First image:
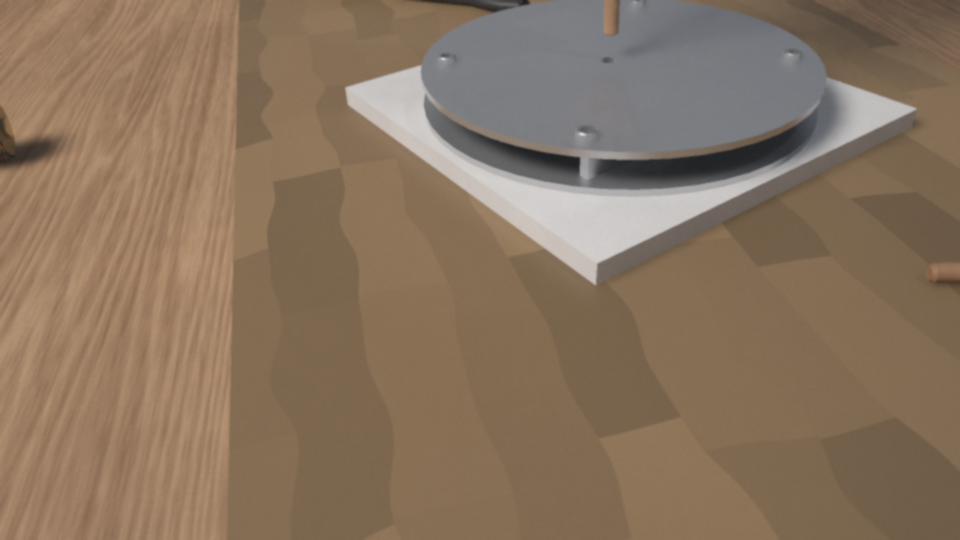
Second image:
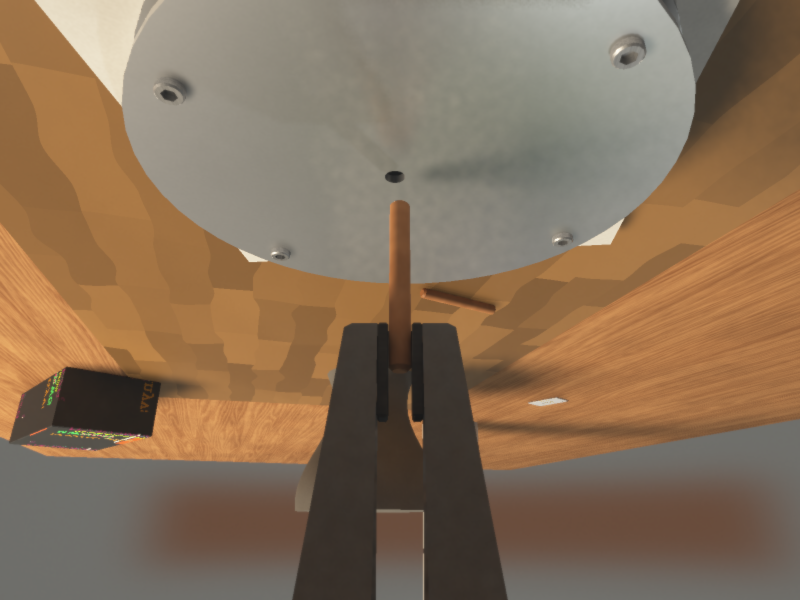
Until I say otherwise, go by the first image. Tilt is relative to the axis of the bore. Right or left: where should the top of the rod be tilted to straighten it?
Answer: right
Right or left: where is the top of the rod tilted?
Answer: left
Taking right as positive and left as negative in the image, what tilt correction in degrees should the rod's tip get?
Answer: -2°
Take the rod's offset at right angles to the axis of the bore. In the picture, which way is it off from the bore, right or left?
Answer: right
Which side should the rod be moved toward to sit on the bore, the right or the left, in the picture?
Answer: left
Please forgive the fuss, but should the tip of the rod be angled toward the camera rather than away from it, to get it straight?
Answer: No
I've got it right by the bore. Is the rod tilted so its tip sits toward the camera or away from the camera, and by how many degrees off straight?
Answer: Tip toward the camera, 3°
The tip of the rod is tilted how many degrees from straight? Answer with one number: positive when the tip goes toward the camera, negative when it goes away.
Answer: +3°
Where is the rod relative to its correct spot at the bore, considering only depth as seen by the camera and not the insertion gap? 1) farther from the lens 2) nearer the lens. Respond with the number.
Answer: 1
